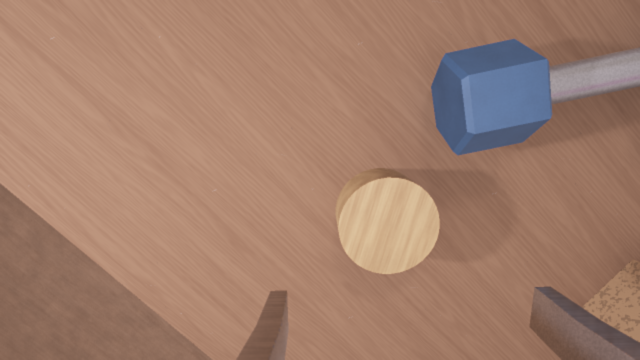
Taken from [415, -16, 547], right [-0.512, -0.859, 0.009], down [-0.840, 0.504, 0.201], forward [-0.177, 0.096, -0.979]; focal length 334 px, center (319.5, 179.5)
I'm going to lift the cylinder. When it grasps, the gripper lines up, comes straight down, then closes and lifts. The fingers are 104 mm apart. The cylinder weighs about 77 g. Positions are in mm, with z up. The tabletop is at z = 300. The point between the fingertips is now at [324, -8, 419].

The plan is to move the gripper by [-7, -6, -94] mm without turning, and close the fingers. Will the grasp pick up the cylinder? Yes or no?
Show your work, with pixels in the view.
Open fingertips: [311, 236] and [458, 234]
Their height above the table: 24 mm
Way in: clear.
The fingers overlap it by 12 mm from their tips.
Width at the pads: 66 mm
Once gripped, the pads press on it head-on.
Weight: about 77 g
Center of mass: [383, 218], 10 mm horizontally from the middle of where it's gripped
The pads can hold that.
Answer: Yes
